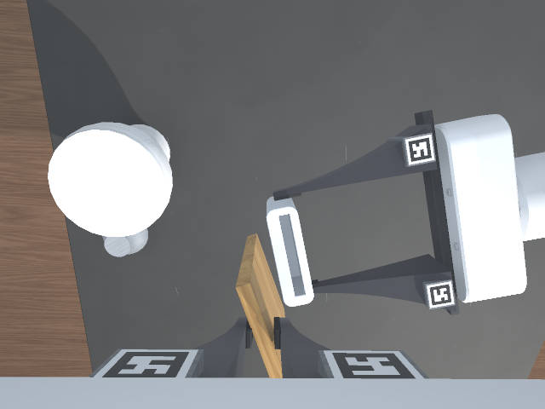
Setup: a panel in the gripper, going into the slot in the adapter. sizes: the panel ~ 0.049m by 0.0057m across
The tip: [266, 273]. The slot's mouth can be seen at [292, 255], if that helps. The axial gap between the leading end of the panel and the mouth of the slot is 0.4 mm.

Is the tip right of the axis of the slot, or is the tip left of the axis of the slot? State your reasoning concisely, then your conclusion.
Tip at [266, 273], slot at [292, 255]
Gap along the axis ≈ 0.4 mm
Pushed straight in, it lands at [266, 273]
Its miss has a component of 27.4 px left
Scale that way ≈ 1.71 px/mm
Offset = 27.4 / 1.71 = 16.0 mm
So: Left
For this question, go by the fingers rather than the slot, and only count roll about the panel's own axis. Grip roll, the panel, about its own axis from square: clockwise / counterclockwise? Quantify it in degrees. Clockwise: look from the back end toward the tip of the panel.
20° counterclockwise
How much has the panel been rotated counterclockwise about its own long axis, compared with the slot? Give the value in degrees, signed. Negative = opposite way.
+8
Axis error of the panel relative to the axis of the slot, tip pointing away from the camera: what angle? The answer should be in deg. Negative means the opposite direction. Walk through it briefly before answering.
Tip at [266, 273]
50 mm back along its center line: [265, 308]
If it were straight, that would be at [265, 309]
The difference has a component of 1.3 px closer to the camera
At about 2.07 px/mm, that's 1.3 / 2.07 = 0.6 mm
Its back end leans asin(0.6 / 50) = 1° that way, so its tip points farther from the camera
So: +1
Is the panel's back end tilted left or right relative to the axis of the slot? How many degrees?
0°
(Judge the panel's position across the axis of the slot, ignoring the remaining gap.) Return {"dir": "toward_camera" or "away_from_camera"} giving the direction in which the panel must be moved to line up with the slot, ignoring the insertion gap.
{"dir": "toward_camera"}
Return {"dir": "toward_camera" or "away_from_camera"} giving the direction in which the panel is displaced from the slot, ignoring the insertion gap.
{"dir": "away_from_camera"}
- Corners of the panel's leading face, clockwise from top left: [247, 236], [256, 233], [284, 309], [275, 312]
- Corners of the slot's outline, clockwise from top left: [278, 216], [289, 213], [305, 294], [295, 296]
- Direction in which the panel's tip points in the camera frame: [-0.01, -0.15, 0.99]
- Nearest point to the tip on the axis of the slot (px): [292, 256]
